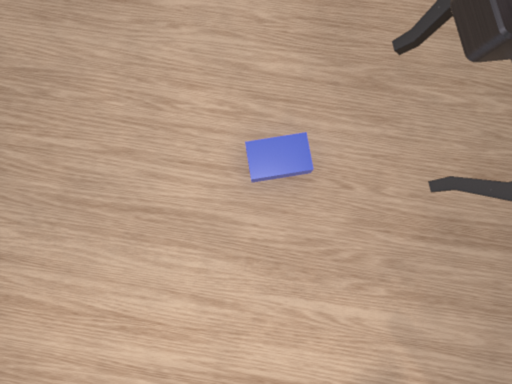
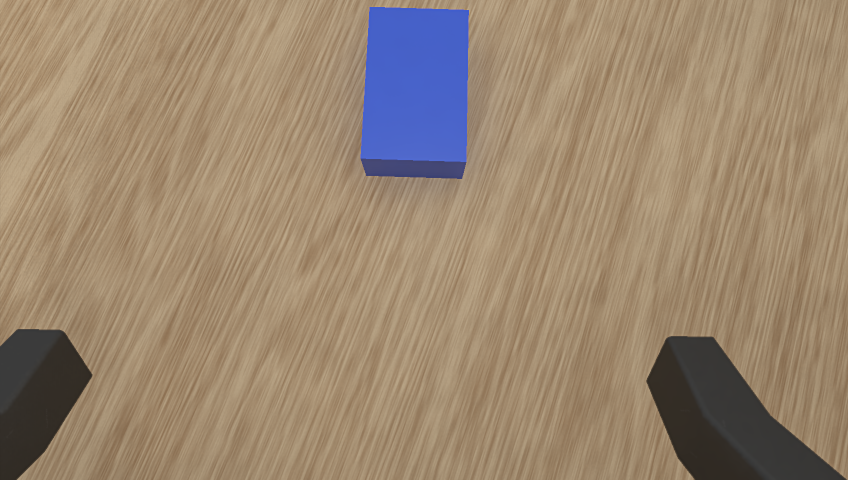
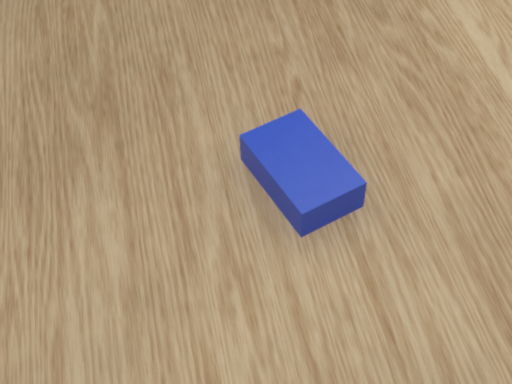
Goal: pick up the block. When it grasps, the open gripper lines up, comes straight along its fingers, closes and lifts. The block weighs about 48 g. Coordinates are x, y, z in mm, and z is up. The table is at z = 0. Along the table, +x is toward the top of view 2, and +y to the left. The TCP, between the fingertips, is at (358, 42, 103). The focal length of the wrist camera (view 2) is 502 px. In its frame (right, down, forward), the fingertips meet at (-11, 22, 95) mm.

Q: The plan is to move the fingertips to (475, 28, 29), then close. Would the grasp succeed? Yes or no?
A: No

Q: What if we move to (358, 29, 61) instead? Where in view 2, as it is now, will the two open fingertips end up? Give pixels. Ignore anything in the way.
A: (231, 350) and (632, 354)

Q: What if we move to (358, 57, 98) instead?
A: (25, 353) and (571, 359)
